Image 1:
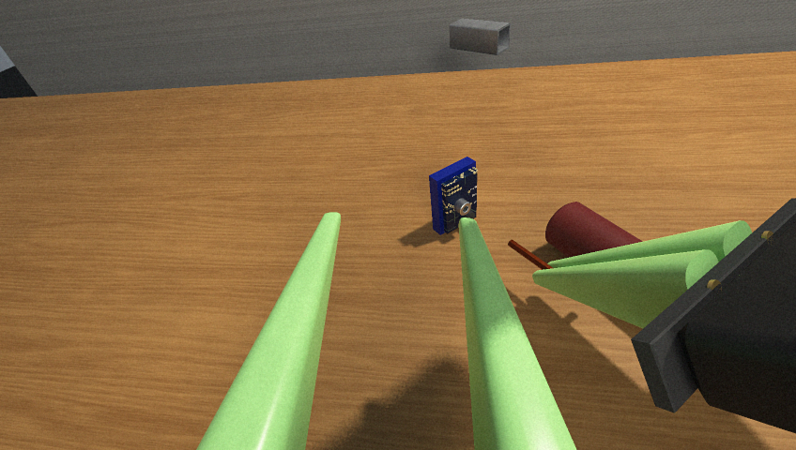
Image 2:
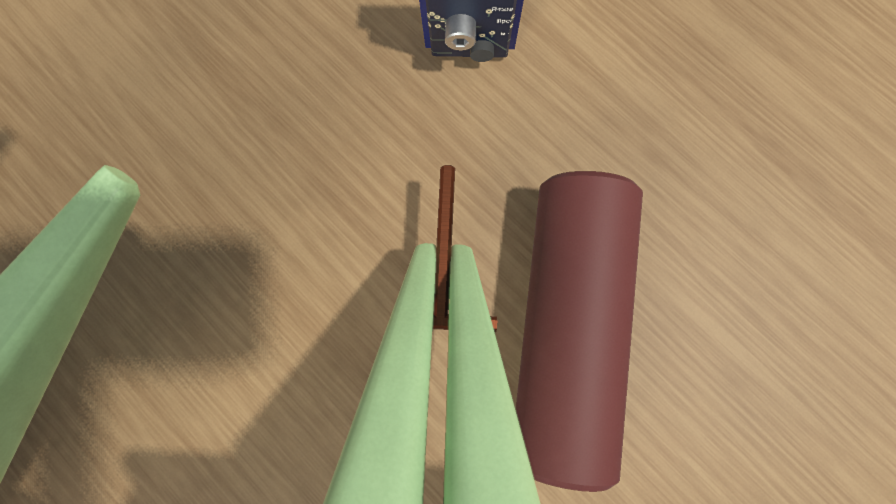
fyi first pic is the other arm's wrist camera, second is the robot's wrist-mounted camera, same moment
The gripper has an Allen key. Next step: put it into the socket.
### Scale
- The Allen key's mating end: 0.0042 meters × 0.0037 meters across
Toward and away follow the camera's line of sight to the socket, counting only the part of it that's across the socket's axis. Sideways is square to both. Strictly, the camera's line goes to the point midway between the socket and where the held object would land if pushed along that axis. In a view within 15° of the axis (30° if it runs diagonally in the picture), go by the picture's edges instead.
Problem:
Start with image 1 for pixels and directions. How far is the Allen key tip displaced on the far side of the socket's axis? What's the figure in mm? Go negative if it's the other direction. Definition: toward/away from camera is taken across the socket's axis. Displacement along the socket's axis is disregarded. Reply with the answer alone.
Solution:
-1.8
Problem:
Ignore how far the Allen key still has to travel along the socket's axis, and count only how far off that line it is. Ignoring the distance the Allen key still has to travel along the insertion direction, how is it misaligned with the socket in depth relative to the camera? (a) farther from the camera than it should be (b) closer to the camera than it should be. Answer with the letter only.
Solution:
b
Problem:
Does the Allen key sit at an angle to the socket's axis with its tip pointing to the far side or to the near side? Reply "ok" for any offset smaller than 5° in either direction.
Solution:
ok
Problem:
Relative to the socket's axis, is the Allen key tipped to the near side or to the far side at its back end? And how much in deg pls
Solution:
0°
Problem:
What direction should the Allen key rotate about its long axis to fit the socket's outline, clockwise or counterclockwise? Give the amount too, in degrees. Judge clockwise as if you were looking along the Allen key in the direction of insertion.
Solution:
3° counterclockwise
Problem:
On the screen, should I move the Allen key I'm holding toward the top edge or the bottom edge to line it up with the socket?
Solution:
top
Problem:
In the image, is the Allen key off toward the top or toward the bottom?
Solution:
Bottom
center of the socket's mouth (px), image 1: (465, 209)
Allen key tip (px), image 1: (510, 242)
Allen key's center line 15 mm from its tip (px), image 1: (531, 257)
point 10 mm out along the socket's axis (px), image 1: (477, 217)
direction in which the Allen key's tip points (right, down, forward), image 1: [-0.56, -0.50, 0.67]
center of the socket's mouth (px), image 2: (460, 42)
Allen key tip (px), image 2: (447, 166)
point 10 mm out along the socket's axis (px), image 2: (458, 74)
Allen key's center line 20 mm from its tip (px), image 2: (444, 236)
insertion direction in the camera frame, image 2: [0.04, -0.99, 0.14]
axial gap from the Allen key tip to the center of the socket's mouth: 37.8 mm
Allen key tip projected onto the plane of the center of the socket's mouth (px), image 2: (453, 41)
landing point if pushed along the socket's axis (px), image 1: (463, 209)
